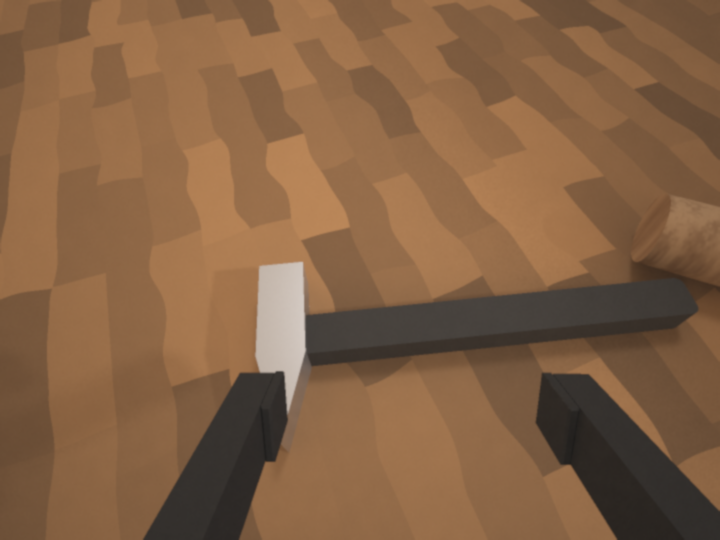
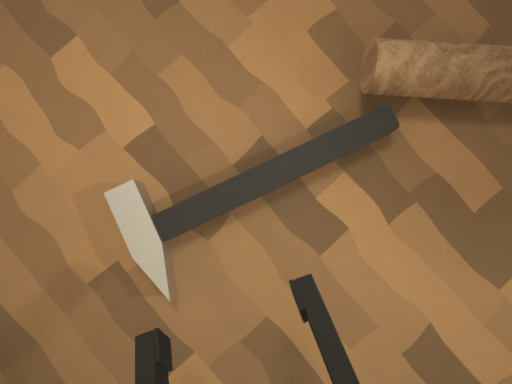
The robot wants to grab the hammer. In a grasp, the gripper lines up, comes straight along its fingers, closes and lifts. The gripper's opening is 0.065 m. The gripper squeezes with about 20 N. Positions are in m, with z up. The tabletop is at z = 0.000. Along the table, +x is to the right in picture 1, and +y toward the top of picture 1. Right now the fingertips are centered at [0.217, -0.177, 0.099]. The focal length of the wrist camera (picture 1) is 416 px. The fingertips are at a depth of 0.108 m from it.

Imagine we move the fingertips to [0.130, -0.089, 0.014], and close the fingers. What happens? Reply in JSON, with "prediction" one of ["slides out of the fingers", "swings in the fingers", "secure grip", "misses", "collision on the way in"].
{"prediction": "collision on the way in"}

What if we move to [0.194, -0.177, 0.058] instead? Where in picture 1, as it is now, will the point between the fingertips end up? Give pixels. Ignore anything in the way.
[334, 433]

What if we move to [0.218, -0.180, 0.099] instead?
[412, 409]

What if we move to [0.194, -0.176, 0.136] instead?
[299, 331]

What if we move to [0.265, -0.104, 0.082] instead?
[518, 219]
